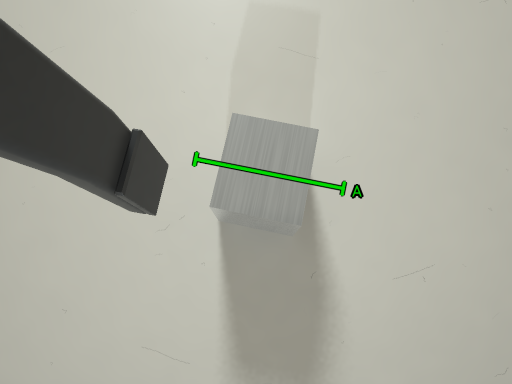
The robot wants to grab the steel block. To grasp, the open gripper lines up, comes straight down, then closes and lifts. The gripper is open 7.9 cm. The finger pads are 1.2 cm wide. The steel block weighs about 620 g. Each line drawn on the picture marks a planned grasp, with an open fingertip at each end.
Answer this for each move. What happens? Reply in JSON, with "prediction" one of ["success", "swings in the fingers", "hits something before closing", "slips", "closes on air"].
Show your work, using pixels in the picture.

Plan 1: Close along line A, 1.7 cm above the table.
Open fingertips: [195, 159] and [343, 188]
Way in: clear.
The fingers overlap it by 2.3 cm from their tips.
Width at the pads: 4.1 cm
Once gripped, the pads press on it head-on.
Weight: about 620 g
Center of mass: [264, 178], 0.4 cm horizontally from the middle of where it's gripped
The pads can hold that.
Answer: {"prediction": "success"}
